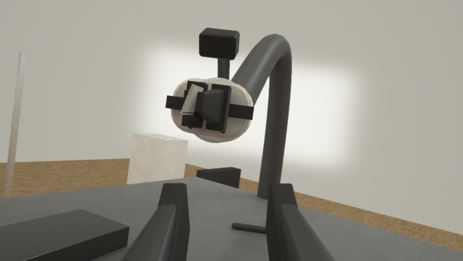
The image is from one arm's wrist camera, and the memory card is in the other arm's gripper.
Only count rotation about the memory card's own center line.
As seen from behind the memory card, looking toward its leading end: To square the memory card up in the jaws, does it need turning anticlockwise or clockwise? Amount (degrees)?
15.5° clockwise
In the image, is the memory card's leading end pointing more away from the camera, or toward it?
toward
